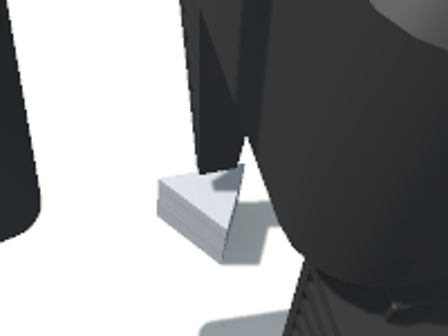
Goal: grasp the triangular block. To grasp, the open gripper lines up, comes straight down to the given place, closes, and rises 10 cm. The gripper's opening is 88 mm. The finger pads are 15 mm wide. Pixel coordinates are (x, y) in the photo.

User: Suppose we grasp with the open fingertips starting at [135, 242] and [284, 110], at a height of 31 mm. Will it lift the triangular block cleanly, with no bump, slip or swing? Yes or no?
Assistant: No
